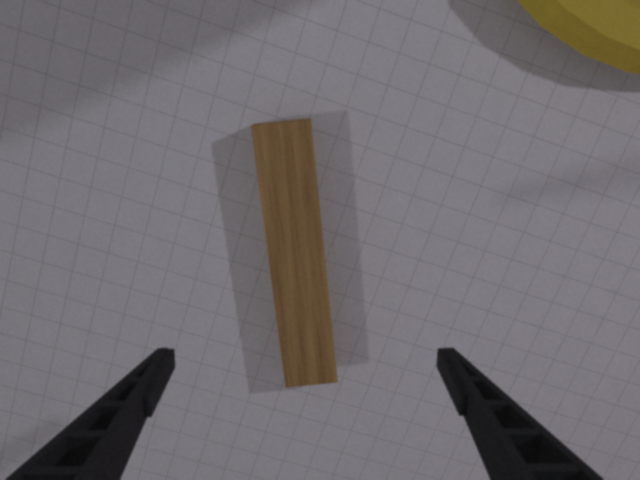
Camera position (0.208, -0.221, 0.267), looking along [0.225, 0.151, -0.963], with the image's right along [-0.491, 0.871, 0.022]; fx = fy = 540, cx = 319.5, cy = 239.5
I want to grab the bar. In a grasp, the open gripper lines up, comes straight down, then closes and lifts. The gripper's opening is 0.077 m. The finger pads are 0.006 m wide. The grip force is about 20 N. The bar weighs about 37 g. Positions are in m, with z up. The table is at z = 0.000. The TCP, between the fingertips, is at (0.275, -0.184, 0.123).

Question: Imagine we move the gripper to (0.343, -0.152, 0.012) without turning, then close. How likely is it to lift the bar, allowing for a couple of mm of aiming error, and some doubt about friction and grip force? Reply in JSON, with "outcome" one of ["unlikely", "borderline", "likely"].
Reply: {"outcome": "borderline"}

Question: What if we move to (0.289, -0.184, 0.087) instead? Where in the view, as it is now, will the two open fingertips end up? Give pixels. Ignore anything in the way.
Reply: (182, 340) and (392, 340)

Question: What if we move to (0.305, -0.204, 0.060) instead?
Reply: (136, 320) and (322, 320)
